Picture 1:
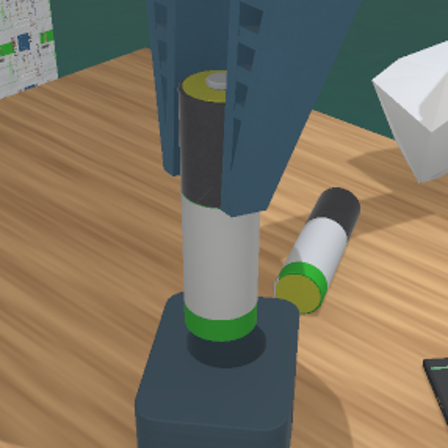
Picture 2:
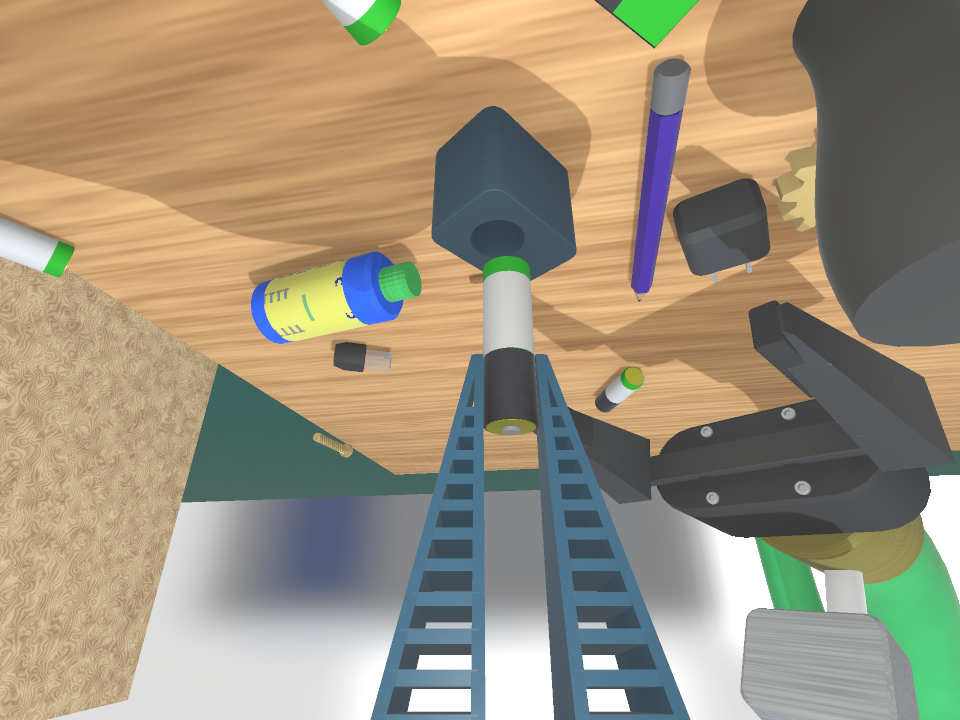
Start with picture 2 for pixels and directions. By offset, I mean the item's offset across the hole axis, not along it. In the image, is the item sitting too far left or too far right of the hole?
Right
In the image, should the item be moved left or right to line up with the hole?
Left
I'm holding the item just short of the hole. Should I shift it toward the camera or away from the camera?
I should shift it toward the camera.
